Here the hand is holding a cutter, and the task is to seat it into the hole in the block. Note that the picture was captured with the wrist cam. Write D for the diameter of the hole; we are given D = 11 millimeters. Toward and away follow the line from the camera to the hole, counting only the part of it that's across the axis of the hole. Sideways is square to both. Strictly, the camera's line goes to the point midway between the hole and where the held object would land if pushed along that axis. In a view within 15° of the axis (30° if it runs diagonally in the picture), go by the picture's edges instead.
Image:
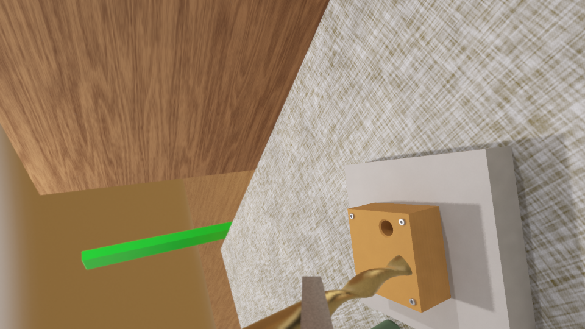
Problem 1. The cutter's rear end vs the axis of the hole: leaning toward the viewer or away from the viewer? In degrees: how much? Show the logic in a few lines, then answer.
If it were straight, the cutter would be seen about 46° from end-on
It's seen about 46° from end-on
Its rear end leans 46 - 46 = 0°
=> 0 deg

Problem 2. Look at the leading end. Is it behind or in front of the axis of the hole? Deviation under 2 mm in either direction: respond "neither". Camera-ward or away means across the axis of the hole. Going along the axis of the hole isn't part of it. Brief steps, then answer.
Leading end at (404, 264), hole at (385, 228)
Gap along the axis ≈ 38.9 mm
Pushed straight in, it lands at (452, 246)
Its miss has a component of 53.5 px toward the viewer
Scale that way ≈ 1.23 px/mm
Offset = 53.5 / 1.23 = 43.5 mm
=> in front

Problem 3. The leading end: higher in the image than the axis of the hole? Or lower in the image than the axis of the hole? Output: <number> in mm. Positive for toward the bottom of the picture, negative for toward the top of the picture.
21.9

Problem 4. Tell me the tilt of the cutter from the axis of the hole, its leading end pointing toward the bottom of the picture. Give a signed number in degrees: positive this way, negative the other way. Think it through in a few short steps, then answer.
Leading end at (404, 264)
50 mm back along its center line: (324, 305)
If it were straight, that would be at (320, 296)
The difference has a component of 9.2 px toward the bottom of the picture
At about 2.69 px/mm, that's 9.2 / 2.69 = 3.4 mm
Its rear end leans asin(3.4 / 50) = 4° that way, so its leading end points toward the top of the picture
=> -4

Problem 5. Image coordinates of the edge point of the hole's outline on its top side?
(382, 220)

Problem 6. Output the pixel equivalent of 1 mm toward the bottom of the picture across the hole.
1.5

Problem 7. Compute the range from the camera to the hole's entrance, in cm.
22.3 cm

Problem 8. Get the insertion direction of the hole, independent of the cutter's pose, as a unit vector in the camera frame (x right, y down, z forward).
[0.87, -0.10, 0.48]

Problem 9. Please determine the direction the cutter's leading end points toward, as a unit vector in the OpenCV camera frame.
[0.84, -0.16, 0.51]

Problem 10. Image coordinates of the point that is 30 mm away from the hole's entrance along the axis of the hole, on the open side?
(352, 237)
